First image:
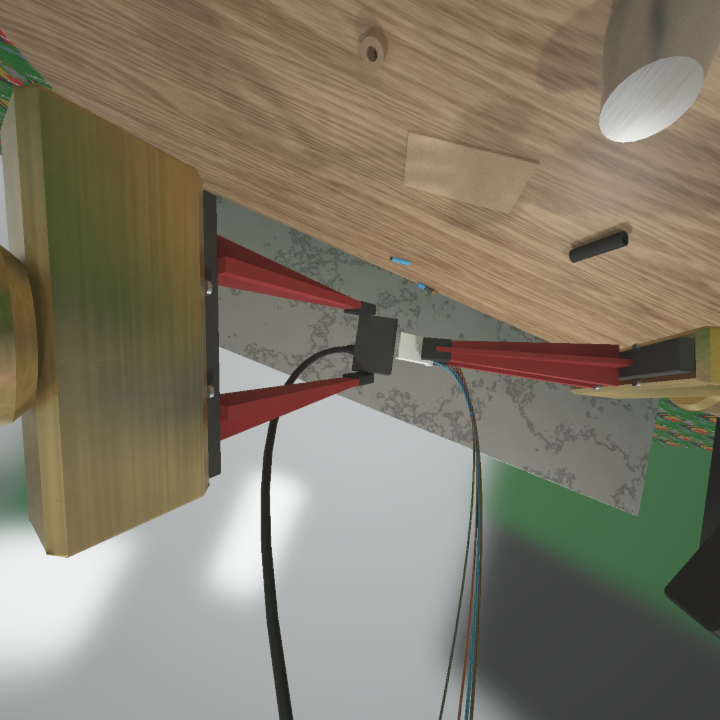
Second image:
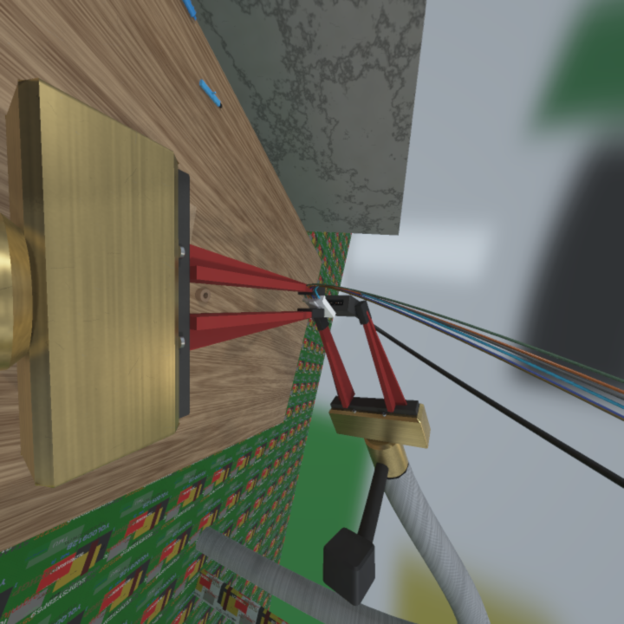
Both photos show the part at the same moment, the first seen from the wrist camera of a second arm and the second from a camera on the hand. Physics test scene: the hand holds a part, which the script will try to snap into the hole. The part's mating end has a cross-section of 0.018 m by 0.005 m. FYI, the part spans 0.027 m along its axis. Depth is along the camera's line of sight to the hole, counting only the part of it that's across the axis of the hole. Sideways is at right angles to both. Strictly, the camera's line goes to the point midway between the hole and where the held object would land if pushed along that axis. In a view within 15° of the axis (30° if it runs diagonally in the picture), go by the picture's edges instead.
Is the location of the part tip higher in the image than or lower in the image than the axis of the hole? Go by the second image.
lower
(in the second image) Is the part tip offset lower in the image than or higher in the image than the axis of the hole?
lower
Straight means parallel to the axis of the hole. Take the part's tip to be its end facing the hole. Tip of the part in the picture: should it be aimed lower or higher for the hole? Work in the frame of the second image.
higher
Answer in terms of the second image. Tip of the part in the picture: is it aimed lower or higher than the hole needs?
lower
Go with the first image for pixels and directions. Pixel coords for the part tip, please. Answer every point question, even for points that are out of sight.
(398, 345)
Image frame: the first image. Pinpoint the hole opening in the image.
(392, 355)
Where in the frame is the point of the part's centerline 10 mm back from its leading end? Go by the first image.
(410, 347)
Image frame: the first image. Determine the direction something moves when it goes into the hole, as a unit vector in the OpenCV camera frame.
[-0.99, -0.14, -0.01]
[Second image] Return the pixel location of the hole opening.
(333, 302)
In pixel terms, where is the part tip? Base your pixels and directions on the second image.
(326, 314)
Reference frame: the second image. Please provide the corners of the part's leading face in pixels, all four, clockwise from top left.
(318, 311), (335, 313), (334, 317), (316, 316)
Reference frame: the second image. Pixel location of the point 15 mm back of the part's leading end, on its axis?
(319, 306)
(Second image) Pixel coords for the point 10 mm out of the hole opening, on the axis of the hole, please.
(328, 299)
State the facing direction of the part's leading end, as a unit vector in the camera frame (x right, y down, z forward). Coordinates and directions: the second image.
[0.43, 0.49, 0.76]
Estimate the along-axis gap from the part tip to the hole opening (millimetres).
2
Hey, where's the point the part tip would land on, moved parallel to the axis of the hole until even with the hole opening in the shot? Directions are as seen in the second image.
(327, 315)
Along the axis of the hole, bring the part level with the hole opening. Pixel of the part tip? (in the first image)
(395, 344)
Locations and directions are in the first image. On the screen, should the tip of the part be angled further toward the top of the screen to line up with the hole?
No
